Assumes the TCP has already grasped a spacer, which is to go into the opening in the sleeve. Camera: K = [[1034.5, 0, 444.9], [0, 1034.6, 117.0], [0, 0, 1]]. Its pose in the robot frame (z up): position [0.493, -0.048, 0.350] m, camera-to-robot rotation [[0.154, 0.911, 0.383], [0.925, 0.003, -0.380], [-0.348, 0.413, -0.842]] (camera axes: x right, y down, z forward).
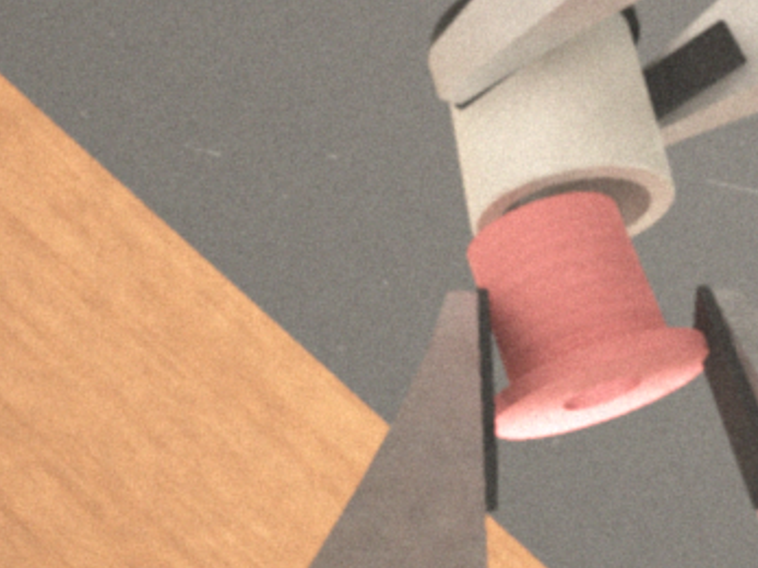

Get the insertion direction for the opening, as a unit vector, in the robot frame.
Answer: [-0.59, -0.33, -0.73]
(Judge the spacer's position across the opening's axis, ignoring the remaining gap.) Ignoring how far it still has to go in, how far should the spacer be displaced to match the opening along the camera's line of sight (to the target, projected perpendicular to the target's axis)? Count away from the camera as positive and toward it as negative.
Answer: +2.3 mm
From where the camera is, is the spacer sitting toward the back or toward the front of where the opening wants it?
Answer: front
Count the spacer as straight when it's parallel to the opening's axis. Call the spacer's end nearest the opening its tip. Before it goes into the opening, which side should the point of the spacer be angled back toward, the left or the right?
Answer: It should be angled back toward the right.
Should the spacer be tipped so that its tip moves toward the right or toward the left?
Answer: Its tip should move toward the right.
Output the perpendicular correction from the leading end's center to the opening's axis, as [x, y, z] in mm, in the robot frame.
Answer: [1.5, 3.5, -2.8]
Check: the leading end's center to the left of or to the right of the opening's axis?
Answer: left
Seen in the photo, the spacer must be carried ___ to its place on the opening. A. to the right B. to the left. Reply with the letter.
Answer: A
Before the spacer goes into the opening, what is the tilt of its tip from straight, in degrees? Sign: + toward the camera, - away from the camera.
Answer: +1.8°
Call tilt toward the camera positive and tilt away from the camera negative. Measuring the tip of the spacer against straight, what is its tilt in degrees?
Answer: +1.8°
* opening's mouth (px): (573, 215)
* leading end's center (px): (542, 232)
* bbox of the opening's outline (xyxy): [496, 177, 651, 249]
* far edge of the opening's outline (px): (579, 245)
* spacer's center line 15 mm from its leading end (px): (586, 350)
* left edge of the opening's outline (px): (497, 231)
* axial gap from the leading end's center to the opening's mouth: 2.3 mm
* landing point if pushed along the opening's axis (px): (538, 214)
